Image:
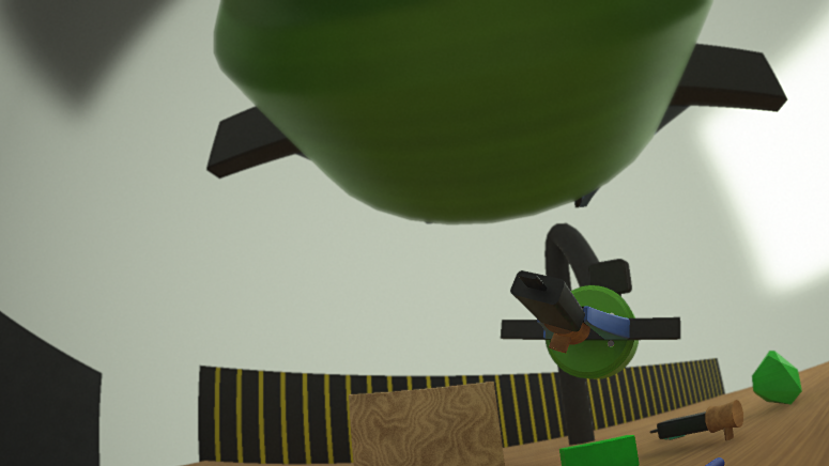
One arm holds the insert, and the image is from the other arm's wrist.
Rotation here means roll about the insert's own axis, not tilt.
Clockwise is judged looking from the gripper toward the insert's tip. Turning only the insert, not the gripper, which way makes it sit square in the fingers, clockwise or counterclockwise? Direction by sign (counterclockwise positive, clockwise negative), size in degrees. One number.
-15.5

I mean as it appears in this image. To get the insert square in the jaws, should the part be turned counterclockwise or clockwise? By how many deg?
15.5° counterclockwise

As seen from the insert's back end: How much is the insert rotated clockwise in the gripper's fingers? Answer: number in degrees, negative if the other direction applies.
-15.5
